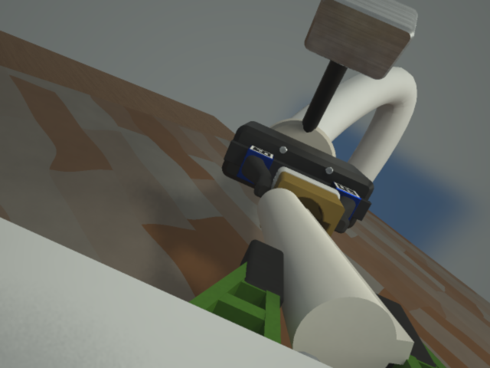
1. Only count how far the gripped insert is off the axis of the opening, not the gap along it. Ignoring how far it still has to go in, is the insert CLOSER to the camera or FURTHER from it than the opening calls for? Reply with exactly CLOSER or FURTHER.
CLOSER
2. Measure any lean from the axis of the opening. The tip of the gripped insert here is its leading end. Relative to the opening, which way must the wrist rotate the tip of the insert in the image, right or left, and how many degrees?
Right, 9 degrees
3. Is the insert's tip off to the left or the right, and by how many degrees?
The left, 9°
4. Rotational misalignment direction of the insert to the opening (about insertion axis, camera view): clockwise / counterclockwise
counterclockwise
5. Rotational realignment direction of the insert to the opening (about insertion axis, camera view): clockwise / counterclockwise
clockwise
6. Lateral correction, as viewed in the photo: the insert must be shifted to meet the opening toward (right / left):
Right
